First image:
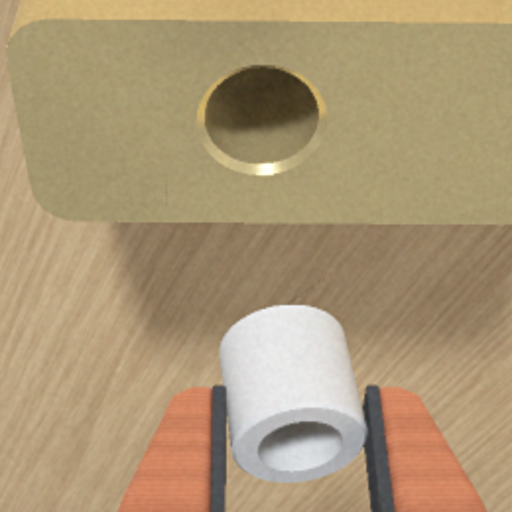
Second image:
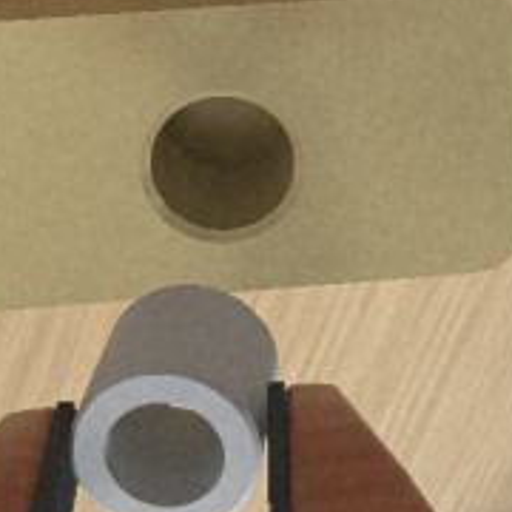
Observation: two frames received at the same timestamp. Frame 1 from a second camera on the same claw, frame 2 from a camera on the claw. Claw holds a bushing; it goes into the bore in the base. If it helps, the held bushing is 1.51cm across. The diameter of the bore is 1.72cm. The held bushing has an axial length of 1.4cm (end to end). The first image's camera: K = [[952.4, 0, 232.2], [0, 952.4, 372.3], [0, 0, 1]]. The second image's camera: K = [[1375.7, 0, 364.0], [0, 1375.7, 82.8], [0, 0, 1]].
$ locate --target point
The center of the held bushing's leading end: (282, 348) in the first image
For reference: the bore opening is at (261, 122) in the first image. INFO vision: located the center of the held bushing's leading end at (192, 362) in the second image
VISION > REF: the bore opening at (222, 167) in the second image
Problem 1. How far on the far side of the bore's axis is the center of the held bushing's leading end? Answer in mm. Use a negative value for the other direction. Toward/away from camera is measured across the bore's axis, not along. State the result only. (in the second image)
0
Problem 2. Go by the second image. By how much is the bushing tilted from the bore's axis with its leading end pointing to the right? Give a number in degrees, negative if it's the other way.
6.1
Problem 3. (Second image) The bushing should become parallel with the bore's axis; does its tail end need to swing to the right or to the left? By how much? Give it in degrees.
Right, 6.1 degrees
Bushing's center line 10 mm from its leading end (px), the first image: (294, 415)
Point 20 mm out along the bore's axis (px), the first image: (264, 211)
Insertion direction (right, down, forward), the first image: [0.00, -0.77, 0.64]
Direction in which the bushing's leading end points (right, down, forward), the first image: [-0.11, -0.77, 0.63]
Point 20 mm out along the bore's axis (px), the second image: (217, 239)
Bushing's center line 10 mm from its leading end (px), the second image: (173, 425)
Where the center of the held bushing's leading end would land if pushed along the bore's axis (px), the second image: (209, 169)
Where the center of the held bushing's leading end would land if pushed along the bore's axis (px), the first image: (272, 122)
